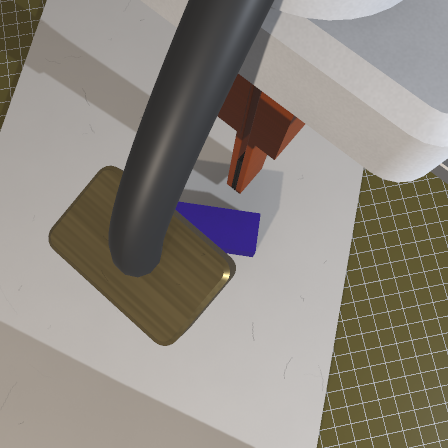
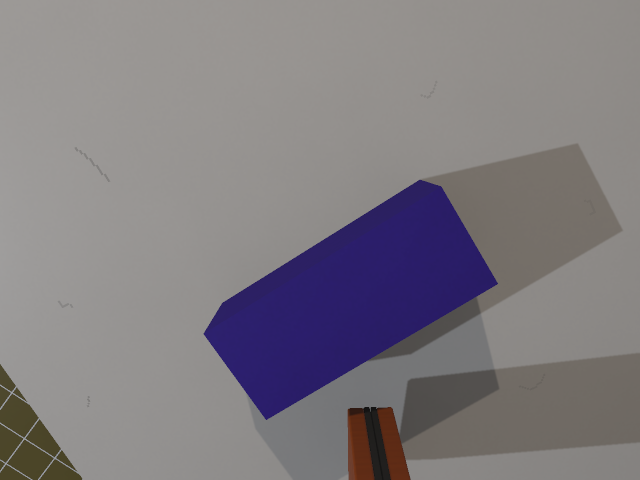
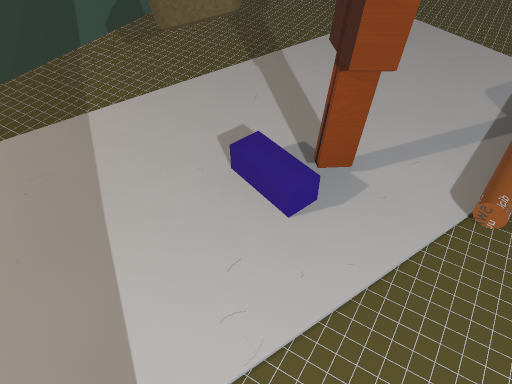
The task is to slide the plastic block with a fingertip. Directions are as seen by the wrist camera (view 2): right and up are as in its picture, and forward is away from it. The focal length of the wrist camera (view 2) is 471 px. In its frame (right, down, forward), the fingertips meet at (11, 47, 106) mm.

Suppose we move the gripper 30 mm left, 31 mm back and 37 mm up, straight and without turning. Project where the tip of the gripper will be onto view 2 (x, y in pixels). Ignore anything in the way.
(204, 298)

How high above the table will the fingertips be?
31 mm

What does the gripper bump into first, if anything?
The plastic block
